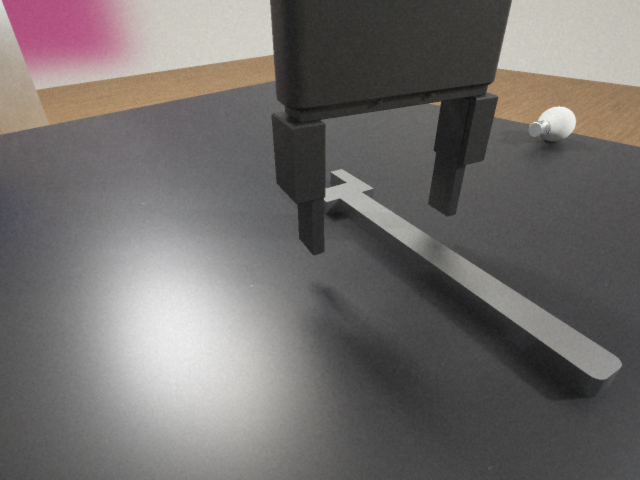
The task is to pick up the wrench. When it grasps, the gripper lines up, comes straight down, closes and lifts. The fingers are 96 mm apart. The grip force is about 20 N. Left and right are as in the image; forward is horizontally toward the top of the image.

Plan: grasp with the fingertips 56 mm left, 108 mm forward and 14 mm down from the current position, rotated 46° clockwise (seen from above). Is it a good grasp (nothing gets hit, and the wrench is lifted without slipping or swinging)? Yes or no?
No
